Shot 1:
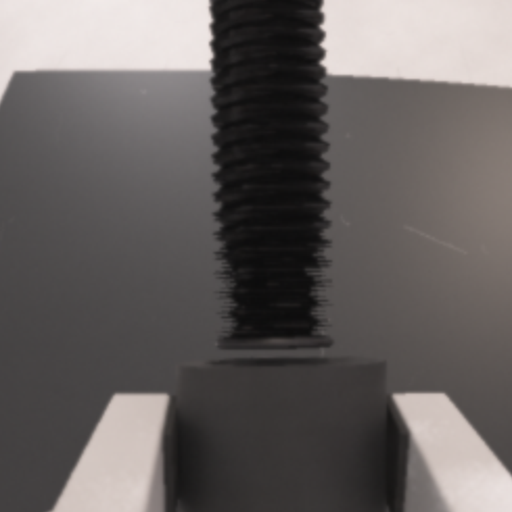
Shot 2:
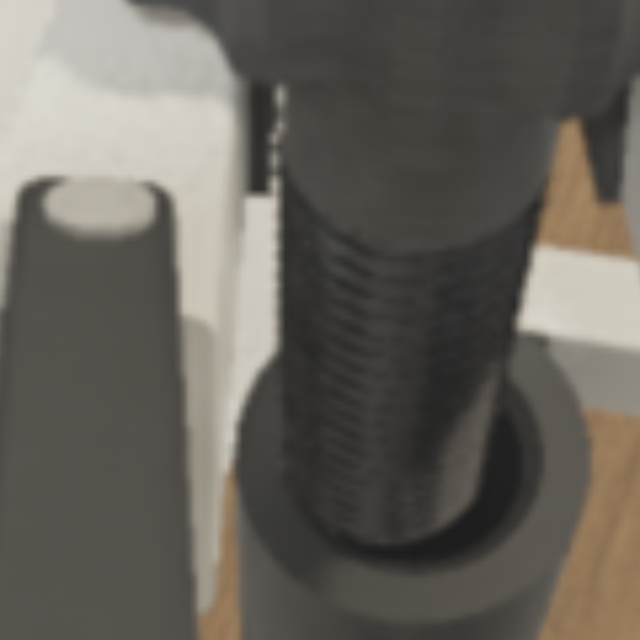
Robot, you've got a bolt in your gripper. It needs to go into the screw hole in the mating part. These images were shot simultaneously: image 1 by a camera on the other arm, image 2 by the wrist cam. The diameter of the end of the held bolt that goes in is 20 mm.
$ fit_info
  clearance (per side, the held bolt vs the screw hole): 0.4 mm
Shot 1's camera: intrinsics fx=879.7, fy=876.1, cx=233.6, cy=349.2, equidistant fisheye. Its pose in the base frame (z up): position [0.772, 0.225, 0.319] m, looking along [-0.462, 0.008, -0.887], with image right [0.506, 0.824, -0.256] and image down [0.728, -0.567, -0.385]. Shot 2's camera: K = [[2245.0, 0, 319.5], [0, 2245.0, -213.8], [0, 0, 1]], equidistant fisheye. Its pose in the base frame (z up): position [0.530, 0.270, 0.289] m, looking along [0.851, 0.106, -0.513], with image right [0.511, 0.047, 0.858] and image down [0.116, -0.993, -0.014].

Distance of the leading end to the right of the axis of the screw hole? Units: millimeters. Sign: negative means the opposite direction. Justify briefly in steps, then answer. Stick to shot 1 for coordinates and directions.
Leading end at (274, 347), screw hole at (280, 361)
Gap along the axis ≈ 2.1 mm
Pushed straight in, it lands at (275, 360)
Its miss has a component of 5.9 px left
Scale that way ≈ 6.24 px/mm
Offset = 5.9 / 6.24 = 0.9 mm
Answer: -0.9
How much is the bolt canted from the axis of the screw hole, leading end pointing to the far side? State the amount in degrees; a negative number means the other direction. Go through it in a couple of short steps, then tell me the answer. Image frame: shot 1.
Leading end at (274, 347)
50 mm back along its center line: (268, 48)
If it were straight, that would be at (268, 48)
The difference has a component of 0.0 px to the far side
At about 1.77 px/mm, that's 0.0 / 1.77 = 0.0 mm
Its back end leans asin(0.0 / 50) = 0° that way
Answer: 0
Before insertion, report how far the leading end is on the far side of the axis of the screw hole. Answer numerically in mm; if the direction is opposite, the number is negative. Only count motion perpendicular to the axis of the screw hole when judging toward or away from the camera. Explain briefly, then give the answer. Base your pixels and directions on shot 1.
Shot 1: leading end at (274, 347), screw hole at (280, 361)
Shot 2: leading end at (382, 449), screw hole at (413, 453)
Let g be the gap along the axis, d the offset away from shot 1's camera, and s the offset to the right in shot 1
s ≈ -0.9 mm
In shot 1 it looks 2.3 mm out along the axis: 1.0 g + 0.05 d = 2.3
In shot 2 it looks -2.9 mm across the axis (right is positive): -1.0 d - 0.03 s = -2.9
Solving: g = 2.2 mm, d = 2.9 mm
Answer: 2.9
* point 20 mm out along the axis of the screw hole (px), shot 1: (278, 236)
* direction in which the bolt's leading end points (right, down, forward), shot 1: [0.02, 1.00, 0.04]
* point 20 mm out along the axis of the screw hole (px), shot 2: (426, 363)
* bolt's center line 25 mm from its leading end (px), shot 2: (395, 333)
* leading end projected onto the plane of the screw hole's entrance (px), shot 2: (381, 458)
